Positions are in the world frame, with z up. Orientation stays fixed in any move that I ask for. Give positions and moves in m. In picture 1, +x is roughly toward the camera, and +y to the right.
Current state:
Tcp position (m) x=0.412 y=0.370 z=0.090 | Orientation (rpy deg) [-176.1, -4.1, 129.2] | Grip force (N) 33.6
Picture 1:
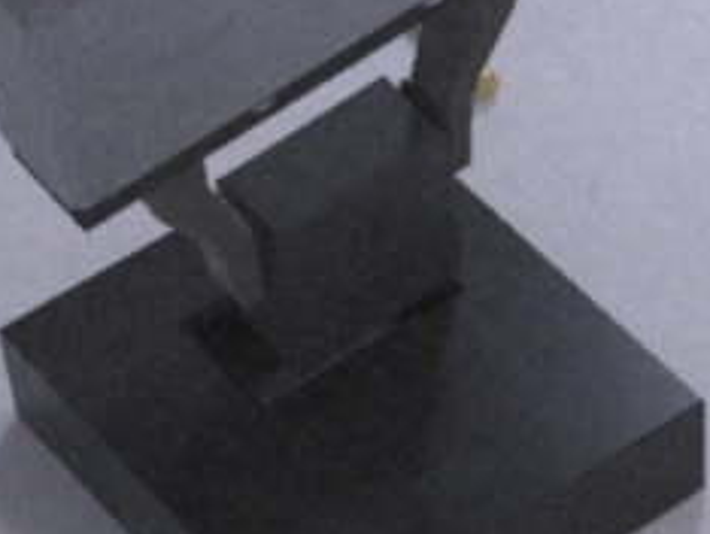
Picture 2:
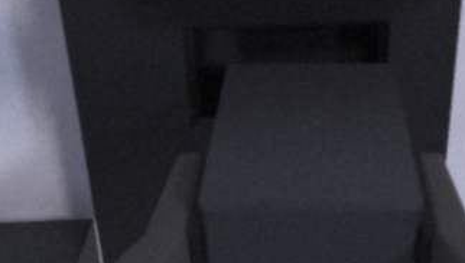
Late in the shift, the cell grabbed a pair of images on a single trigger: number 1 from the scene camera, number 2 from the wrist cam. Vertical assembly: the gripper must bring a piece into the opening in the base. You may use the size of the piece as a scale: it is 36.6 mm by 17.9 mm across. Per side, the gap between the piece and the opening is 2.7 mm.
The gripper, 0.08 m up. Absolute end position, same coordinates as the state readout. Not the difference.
x=0.412 y=0.370 z=0.170
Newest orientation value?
[-176.1, -4.1, 129.2]
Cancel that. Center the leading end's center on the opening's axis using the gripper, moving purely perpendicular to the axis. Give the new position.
x=0.412 y=0.364 z=0.090
